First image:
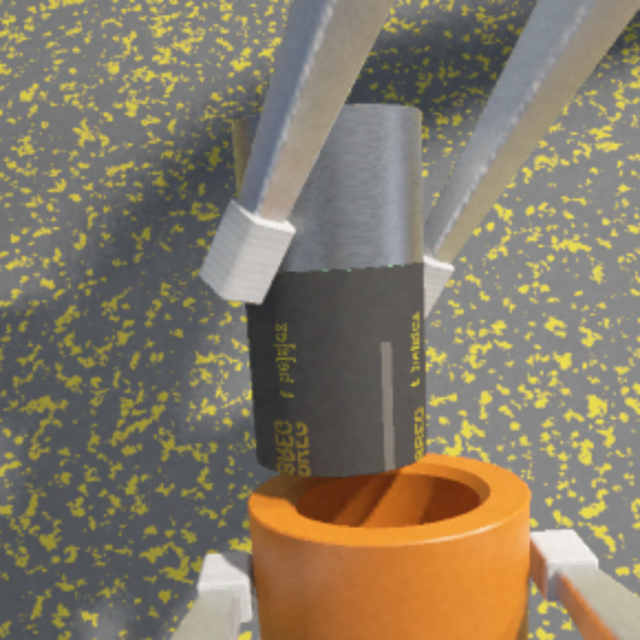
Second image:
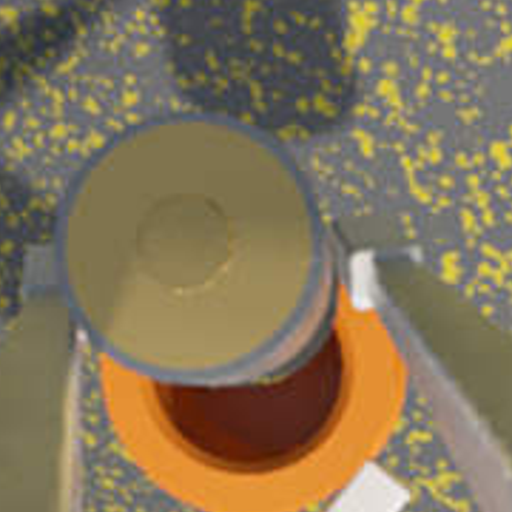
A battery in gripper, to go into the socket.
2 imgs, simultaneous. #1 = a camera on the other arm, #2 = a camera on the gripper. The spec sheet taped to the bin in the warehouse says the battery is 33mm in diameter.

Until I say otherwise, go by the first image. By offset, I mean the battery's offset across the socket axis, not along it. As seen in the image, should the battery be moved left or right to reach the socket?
Right
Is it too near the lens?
No
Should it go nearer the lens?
Yes
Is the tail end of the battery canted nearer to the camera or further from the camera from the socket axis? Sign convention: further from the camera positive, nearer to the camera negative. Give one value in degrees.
2
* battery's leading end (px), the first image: (341, 455)
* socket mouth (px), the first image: (386, 491)
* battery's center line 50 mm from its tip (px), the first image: (328, 183)
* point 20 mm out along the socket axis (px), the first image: (381, 384)
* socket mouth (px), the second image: (243, 363)
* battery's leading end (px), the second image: (242, 287)
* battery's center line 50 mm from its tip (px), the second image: (199, 253)
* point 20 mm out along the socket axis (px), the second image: (225, 362)
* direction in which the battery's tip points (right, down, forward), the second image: [0.23, 0.19, 0.96]
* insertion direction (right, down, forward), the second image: [0.26, 0.17, 0.95]
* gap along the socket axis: 0.5 cm
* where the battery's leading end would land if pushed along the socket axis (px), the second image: (246, 289)
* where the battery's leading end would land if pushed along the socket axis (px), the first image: (342, 477)
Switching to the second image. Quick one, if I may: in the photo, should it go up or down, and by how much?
Down, 13 mm
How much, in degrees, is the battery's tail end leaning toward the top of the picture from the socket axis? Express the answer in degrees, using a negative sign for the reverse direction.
1
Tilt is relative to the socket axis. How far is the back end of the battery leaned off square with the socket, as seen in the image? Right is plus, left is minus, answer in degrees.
2°
